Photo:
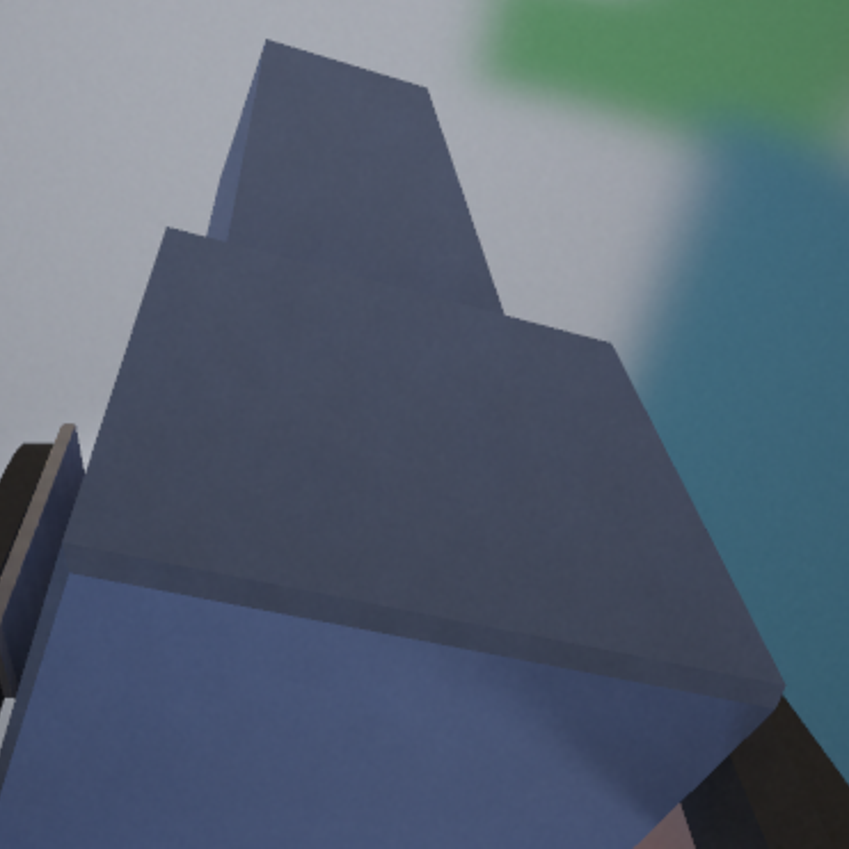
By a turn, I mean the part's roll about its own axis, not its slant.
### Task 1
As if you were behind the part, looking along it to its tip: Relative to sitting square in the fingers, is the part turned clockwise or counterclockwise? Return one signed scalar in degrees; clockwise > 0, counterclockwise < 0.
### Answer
18.6
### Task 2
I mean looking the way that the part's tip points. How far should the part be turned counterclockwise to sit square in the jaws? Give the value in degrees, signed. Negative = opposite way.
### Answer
18.6
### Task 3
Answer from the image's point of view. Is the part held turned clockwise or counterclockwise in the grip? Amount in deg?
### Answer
Clockwise, 18.6°
